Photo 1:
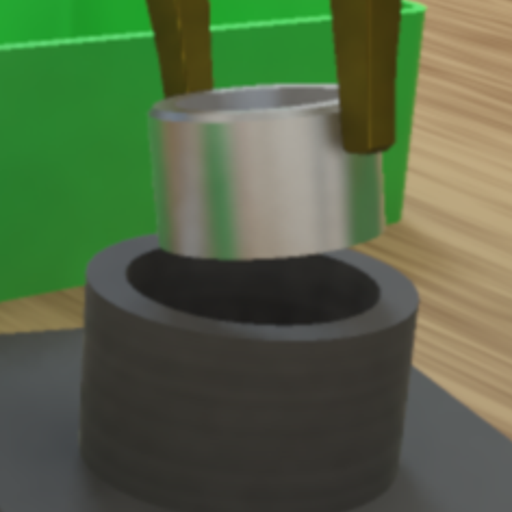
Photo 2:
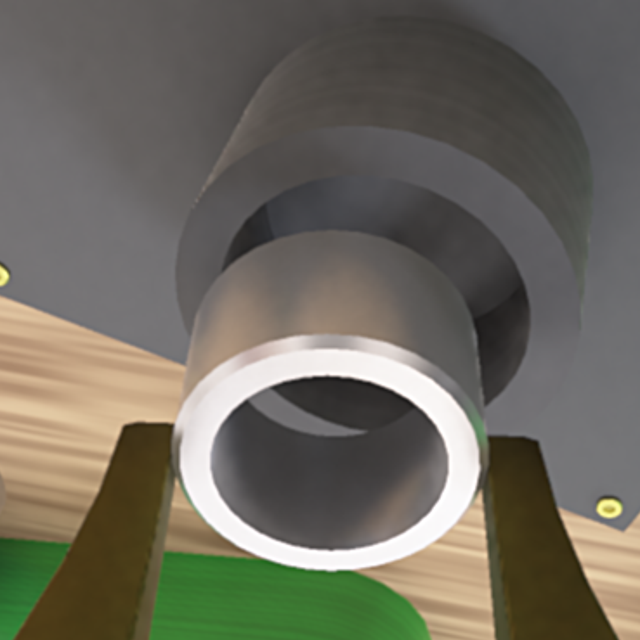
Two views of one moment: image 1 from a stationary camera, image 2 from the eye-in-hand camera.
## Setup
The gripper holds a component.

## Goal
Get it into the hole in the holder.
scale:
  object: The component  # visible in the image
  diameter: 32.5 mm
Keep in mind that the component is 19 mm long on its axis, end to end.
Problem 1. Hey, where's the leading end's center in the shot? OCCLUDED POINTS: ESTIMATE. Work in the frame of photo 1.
(272,234)

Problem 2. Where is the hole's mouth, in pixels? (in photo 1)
(253,280)

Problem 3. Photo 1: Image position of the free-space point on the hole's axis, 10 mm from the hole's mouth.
(259,214)

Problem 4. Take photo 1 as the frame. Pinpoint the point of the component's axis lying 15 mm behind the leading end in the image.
(264,129)

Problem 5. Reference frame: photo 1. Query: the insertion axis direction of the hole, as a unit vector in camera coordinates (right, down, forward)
[-0.10, 0.91, 0.41]

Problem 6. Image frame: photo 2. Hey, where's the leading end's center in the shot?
(333,355)

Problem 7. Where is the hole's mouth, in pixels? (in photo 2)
(371,317)

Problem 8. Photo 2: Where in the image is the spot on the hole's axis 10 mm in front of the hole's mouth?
(355,370)

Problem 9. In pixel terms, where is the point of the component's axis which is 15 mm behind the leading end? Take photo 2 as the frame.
(330,441)

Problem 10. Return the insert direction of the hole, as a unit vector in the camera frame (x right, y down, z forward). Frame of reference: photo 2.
[0.21, -0.72, 0.66]

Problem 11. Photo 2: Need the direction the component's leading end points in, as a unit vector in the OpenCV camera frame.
[0.03, -0.71, 0.71]

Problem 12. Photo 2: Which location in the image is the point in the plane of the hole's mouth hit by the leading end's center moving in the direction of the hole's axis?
(347,314)

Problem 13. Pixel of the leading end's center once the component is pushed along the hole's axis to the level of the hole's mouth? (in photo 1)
(267,286)

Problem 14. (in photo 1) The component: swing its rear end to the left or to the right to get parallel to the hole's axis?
Right

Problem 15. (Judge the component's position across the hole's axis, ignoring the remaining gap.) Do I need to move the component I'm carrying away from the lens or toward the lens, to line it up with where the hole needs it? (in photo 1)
I need to move it away from the lens.

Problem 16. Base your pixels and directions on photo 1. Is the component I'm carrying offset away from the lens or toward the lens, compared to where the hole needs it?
It's offset toward the lens.

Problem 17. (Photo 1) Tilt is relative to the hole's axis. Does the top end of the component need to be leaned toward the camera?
Yes

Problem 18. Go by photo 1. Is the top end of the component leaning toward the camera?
No

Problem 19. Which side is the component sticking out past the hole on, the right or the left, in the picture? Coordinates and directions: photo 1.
right

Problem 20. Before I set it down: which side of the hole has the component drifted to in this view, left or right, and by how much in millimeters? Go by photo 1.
Right, 2.1 millimeters

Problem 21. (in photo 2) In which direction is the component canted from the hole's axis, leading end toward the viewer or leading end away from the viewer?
Away

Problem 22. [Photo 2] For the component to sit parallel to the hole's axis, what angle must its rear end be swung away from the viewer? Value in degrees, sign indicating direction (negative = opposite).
+5

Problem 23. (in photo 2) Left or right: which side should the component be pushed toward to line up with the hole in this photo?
right

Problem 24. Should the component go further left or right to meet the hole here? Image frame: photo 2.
right
